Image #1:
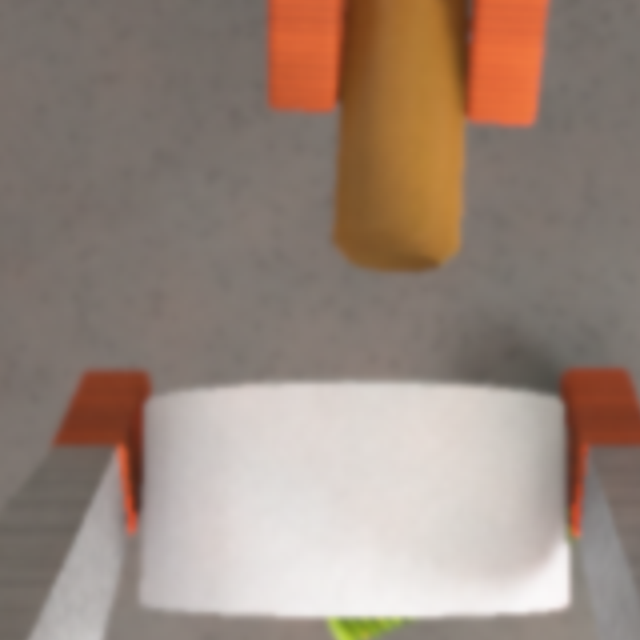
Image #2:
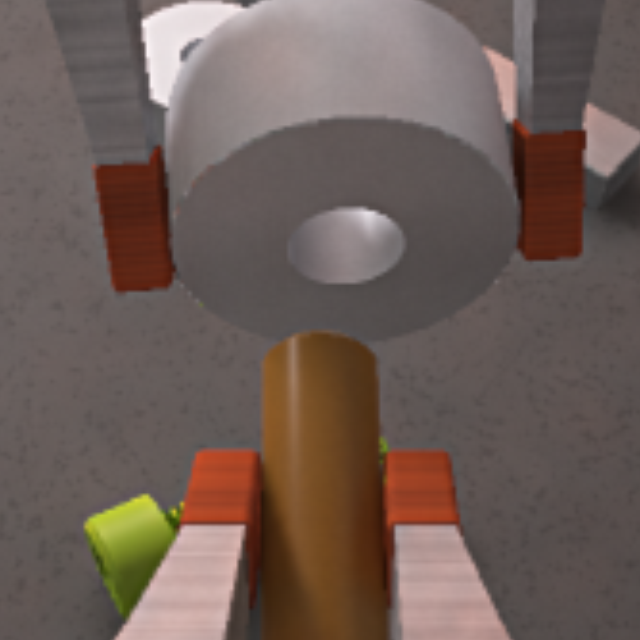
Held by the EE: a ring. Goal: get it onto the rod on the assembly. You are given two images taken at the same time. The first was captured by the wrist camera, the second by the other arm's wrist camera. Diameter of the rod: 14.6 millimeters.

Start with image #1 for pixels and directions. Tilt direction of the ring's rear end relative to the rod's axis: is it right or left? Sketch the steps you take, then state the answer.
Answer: Leading end at [354, 406]
20 mm back along its center line: [354, 585]
If it were straight, that would be at [345, 585]
The difference has a component of 9.0 px right
At about 9.01 px/mm, that's 9.0 / 9.01 = 1.0 mm
Its rear end leans asin(1.0 / 20) = 3° that way, so its leading end points left
Answer: Right
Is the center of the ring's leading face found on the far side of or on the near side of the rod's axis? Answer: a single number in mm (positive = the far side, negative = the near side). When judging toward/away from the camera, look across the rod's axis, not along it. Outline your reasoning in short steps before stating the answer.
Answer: Image #1: leading end at [354, 406], rod at [394, 262]
Image #2: leading end at [346, 248], rod at [320, 353]
Let g be the gap along the axis, d the offset away from image #1's camera, and s the offset to the right in image #1
s ≈ -3.7 mm
In image #1 it looks 16.3 mm out along the axis: 0.98 g + 0.22 d = 16.3
In image #2 it looks 13.9 mm out along the axis: 0.83 g - 0.55 d - 0.03 s = 13.9
Solving: g = 16.6 mm, d = 0.0 mm
Answer: 0.0
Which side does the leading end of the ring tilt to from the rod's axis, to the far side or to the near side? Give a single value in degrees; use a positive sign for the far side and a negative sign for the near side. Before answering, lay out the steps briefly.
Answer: If it were straight, the ring would be seen about 84° from end-on
It's seen about 84° from end-on
Its rear end leans 84 - 84 = 0°
Answer: 0
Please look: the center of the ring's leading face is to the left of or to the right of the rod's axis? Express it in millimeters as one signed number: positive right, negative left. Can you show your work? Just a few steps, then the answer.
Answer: Leading end at [354, 406], rod at [394, 262]
Gap along the axis ≈ 16.6 mm
Pushed straight on, it lands at [362, 261]
Its miss has a component of 32.4 px left
Scale that way ≈ 8.77 px/mm
Offset = 32.4 / 8.77 = 3.7 mm
Answer: -3.7
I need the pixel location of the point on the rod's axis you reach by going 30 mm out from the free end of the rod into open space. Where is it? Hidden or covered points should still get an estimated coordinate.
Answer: [381, 526]
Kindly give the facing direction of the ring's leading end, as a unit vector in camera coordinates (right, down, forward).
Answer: [0.00, -0.99, 0.11]
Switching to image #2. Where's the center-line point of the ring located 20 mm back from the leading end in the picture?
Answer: [335, 133]
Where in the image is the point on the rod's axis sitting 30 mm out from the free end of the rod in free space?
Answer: [316, 170]
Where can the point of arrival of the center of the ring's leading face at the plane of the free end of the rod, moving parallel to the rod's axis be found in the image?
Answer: [349, 353]
